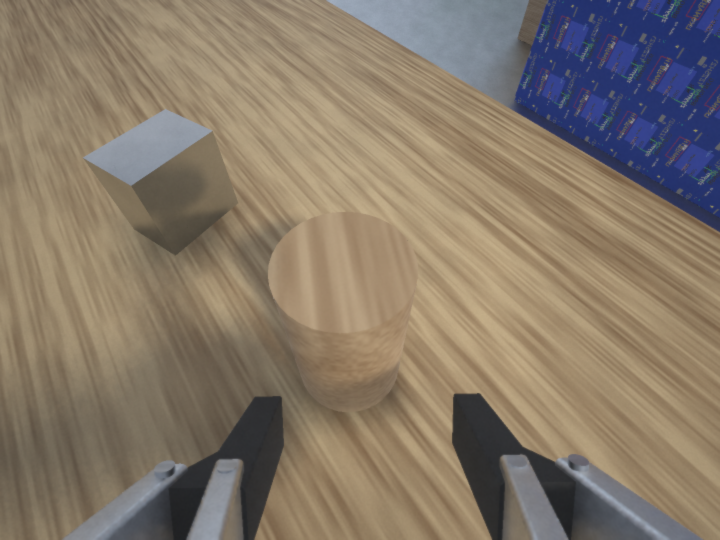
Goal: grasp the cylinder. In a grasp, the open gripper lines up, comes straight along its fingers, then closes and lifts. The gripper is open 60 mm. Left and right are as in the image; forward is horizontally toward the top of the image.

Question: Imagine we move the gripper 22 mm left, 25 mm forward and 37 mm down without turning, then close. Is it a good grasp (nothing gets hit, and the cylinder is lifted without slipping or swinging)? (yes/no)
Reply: no

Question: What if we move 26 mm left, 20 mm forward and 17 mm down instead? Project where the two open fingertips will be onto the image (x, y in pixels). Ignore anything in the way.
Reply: (233, 383) and (376, 381)

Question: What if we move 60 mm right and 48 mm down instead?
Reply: (432, 449) and (563, 447)

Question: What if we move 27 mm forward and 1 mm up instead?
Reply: (290, 349) and (443, 347)

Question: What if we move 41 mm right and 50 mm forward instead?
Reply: (391, 300) and (530, 298)

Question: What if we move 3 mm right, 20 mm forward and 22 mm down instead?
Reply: (303, 386) and (443, 384)

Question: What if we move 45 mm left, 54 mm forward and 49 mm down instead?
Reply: (227, 341) and (338, 340)

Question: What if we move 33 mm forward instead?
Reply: (292, 337) and (441, 335)
